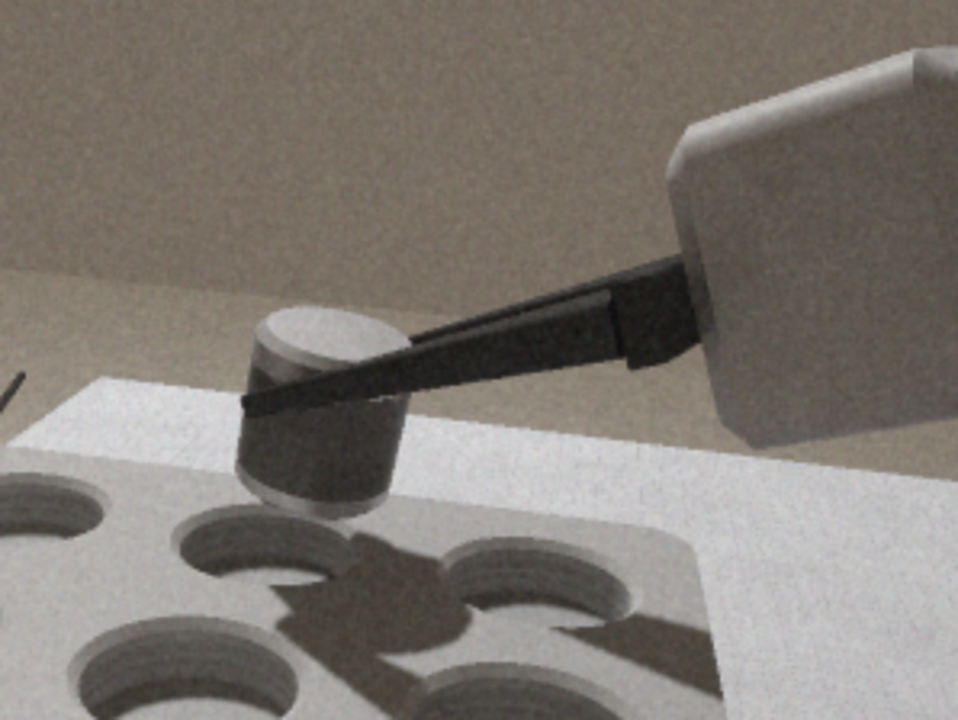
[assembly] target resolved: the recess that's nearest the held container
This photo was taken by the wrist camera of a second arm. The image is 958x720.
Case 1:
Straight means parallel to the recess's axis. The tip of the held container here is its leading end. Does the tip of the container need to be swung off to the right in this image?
Yes.

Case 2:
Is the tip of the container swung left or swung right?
It's swung left.

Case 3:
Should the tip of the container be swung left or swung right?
It should be swung right.

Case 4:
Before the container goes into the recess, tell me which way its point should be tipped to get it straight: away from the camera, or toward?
Toward

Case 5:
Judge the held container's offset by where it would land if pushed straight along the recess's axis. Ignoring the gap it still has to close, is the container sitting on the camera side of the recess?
No

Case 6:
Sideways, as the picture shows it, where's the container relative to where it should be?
Too far right

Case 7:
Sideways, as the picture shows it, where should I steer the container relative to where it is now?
Further left

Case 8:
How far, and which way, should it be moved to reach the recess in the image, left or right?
8.2 mm left
